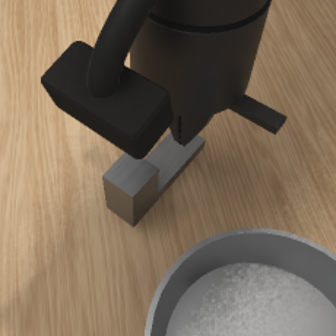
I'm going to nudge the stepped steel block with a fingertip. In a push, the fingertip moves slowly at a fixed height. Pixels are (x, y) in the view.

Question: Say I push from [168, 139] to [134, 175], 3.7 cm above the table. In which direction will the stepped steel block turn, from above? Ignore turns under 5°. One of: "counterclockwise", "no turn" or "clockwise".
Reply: no turn
